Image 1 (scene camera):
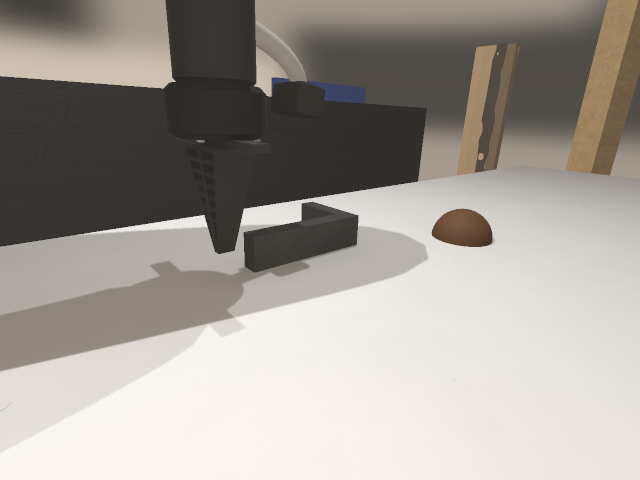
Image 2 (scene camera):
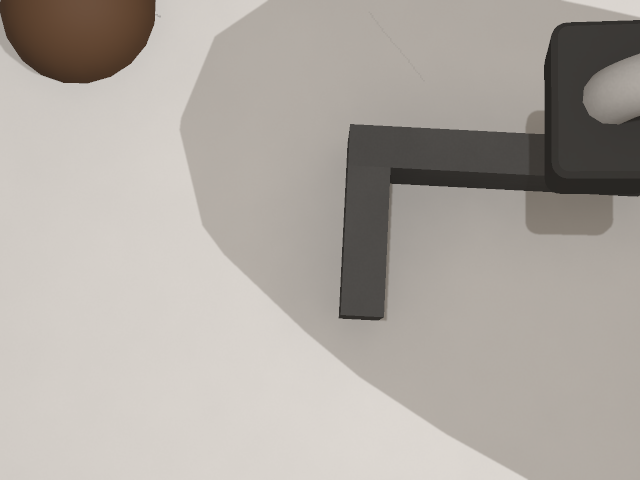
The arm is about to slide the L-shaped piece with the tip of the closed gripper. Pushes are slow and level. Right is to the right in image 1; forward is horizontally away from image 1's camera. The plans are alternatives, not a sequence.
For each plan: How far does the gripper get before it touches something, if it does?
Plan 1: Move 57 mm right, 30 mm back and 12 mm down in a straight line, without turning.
All the way
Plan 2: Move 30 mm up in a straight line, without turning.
All the way
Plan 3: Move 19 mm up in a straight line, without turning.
All the way
